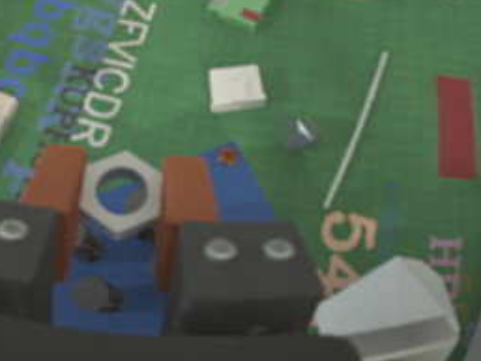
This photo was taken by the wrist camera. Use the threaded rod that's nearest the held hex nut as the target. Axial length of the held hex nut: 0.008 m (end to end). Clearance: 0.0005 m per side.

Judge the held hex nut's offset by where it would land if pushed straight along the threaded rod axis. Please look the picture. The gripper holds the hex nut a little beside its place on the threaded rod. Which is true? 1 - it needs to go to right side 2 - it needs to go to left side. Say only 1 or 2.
1
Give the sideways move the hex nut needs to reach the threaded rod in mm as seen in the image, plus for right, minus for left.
+3.5 mm
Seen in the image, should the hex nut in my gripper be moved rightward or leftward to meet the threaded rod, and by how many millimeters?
Rightward, 3.5 mm
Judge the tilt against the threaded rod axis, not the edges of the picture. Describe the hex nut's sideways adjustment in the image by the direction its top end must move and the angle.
Left, 7.8°
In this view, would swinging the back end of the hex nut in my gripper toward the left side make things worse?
No
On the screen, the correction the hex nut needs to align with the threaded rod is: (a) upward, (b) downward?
(a) upward
